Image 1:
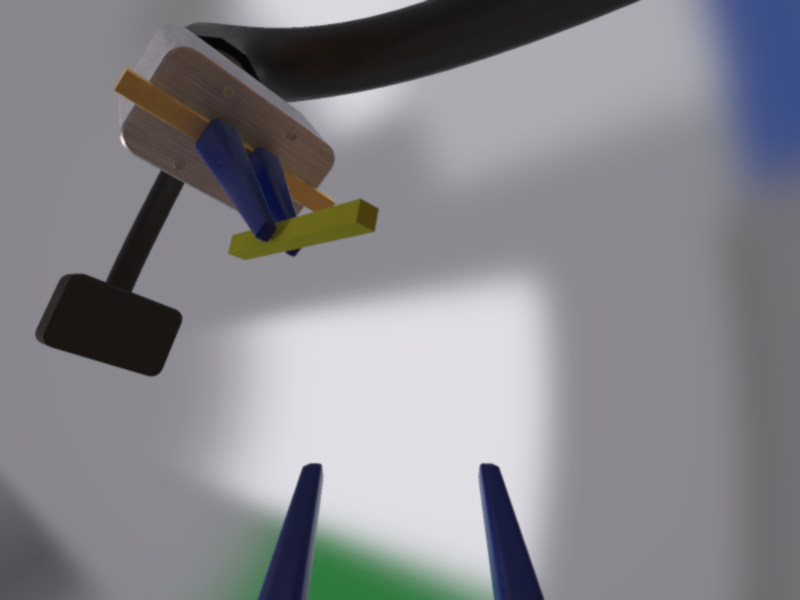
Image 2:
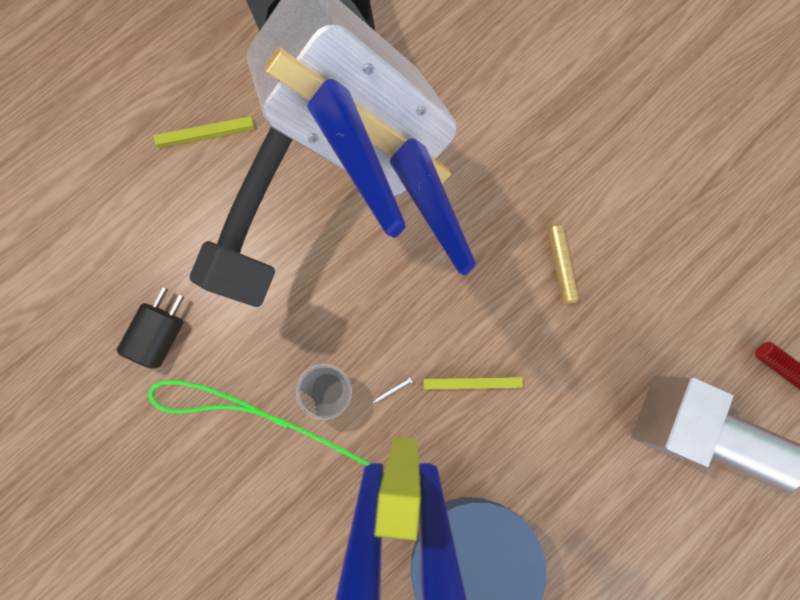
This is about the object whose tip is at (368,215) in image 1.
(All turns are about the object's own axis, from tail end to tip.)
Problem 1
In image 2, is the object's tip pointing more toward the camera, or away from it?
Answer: Away
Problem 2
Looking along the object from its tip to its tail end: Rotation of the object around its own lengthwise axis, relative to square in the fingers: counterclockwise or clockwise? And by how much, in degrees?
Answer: Counterclockwise, 6°
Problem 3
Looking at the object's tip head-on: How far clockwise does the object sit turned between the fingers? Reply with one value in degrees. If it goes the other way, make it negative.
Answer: -6
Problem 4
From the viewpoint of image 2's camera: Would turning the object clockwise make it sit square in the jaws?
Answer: No
